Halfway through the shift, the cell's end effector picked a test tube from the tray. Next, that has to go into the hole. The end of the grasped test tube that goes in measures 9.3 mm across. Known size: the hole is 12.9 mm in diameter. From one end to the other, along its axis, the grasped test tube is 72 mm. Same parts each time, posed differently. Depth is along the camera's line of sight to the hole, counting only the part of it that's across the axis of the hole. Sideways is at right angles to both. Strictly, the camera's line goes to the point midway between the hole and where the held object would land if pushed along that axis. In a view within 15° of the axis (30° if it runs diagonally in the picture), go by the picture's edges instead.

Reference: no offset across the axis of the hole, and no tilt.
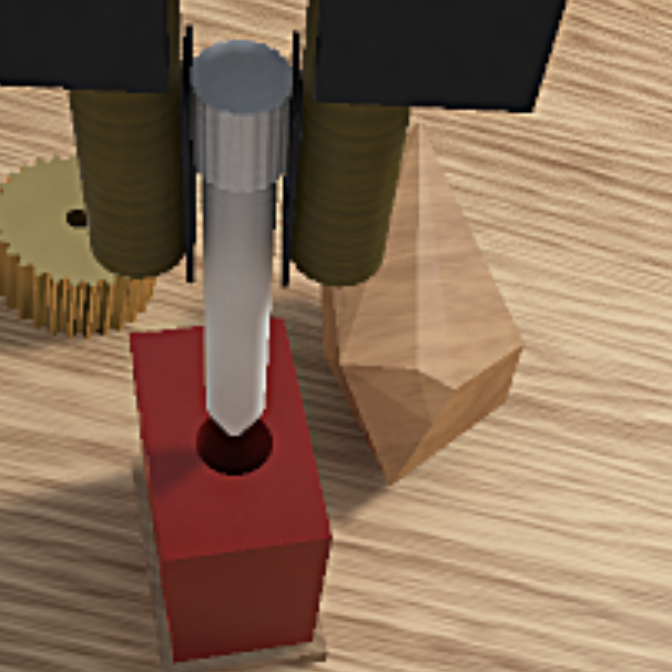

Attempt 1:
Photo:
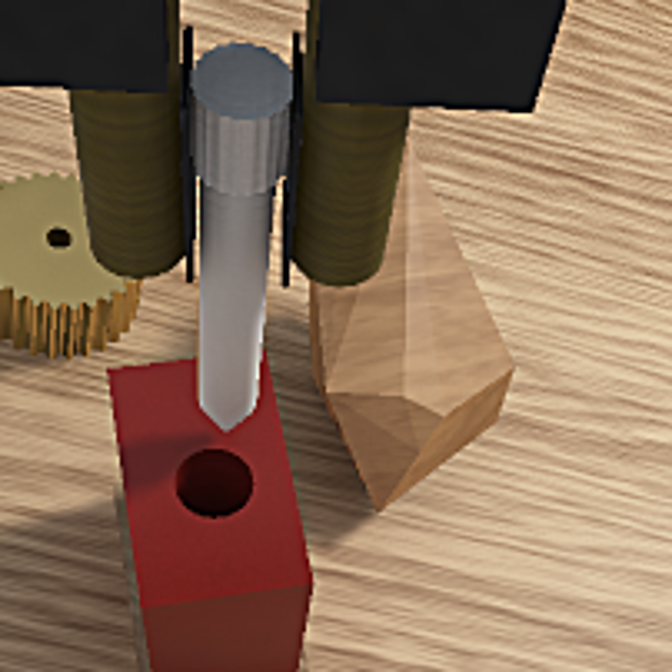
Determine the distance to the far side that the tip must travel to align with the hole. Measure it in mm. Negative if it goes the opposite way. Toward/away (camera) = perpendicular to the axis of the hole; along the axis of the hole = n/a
-9.5

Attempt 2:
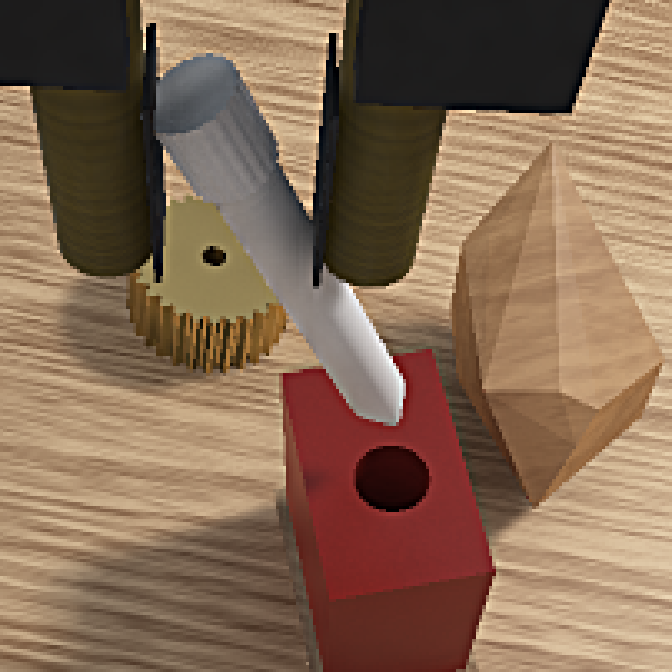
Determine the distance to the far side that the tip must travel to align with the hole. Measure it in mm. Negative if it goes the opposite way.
-5.5

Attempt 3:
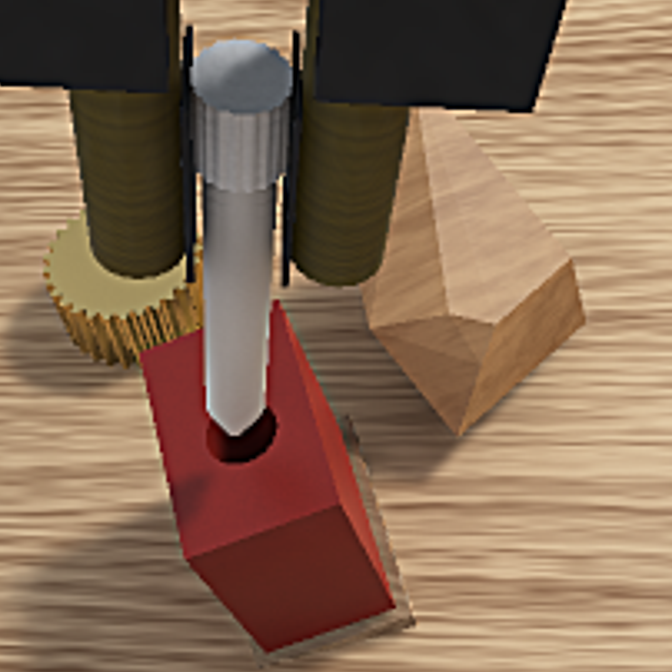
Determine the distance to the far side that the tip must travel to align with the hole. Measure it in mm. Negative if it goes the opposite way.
+4.0

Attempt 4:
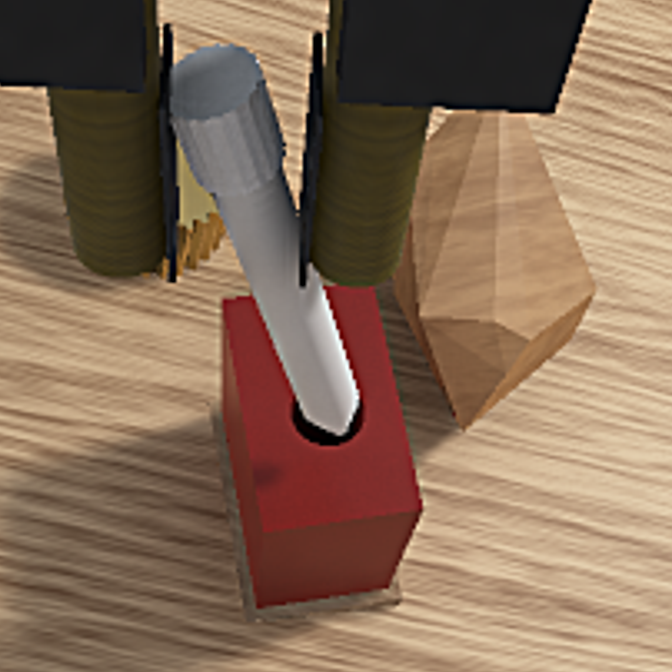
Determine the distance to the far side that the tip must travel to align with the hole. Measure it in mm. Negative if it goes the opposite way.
+6.6

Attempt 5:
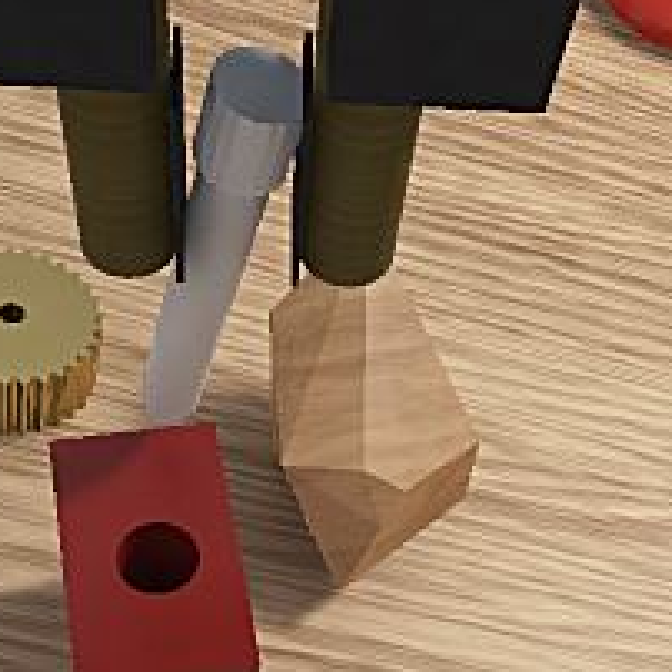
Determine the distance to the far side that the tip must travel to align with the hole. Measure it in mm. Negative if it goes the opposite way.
-23.7

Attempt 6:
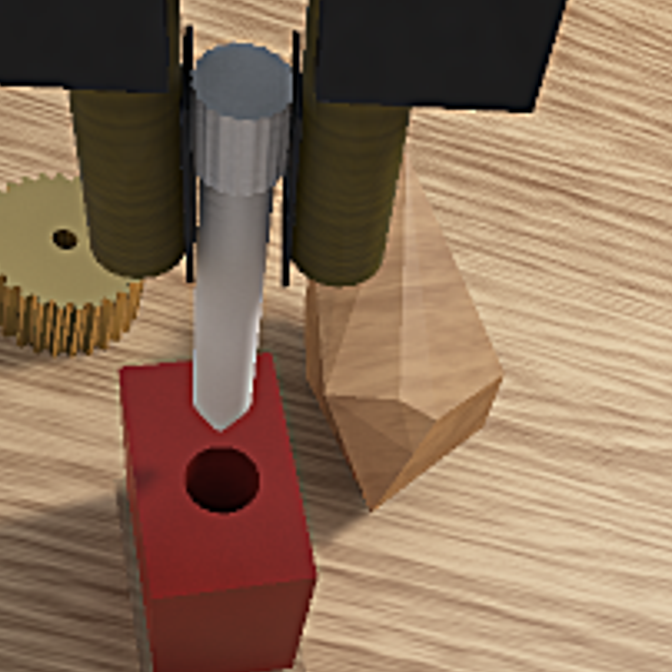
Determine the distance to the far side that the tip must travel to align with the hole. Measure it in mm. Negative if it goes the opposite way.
-5.5
